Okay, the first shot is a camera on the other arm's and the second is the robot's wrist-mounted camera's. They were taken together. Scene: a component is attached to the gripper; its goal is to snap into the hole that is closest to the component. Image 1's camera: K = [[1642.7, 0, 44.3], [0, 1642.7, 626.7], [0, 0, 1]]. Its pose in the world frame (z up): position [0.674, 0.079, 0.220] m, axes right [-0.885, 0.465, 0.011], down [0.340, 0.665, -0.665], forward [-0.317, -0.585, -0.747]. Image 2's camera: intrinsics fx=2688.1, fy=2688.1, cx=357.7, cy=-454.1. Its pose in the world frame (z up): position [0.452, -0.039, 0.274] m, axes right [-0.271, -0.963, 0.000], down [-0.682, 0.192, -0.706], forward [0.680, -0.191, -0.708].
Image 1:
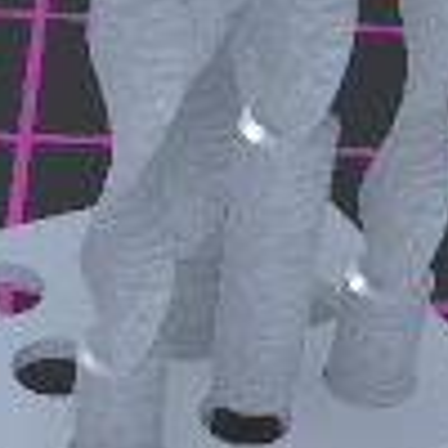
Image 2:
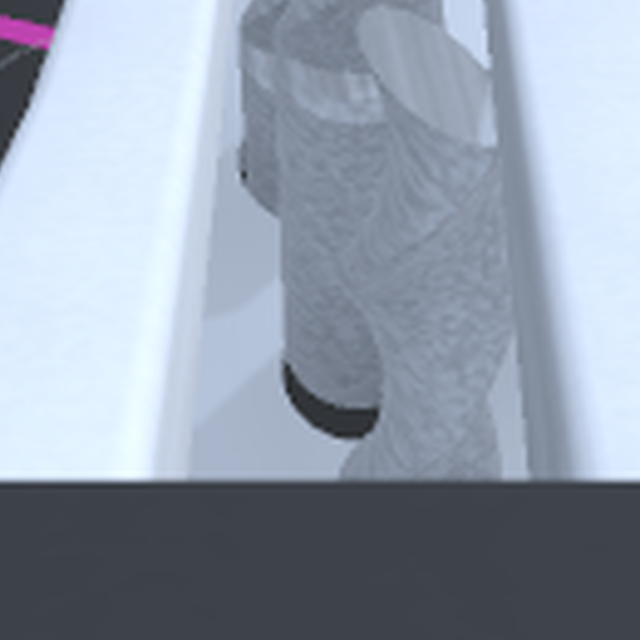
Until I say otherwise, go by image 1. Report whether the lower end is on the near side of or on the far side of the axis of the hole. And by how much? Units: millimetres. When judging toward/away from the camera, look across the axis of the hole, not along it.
0.0 mm

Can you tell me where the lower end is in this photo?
[252, 392]

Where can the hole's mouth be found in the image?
[245, 415]

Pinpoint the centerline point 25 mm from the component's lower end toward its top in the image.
[271, 248]

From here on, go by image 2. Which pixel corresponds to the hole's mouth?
[361, 366]

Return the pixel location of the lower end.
[358, 346]

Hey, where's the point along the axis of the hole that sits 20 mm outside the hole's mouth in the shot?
[361, 244]

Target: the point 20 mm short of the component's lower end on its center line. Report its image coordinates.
[358, 221]

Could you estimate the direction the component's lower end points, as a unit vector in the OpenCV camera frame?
[0.00, 0.71, 0.71]

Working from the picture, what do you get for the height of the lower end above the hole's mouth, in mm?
4.3

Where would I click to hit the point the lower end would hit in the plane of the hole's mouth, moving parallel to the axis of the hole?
[358, 371]

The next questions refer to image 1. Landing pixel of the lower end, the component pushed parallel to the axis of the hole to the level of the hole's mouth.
[249, 415]
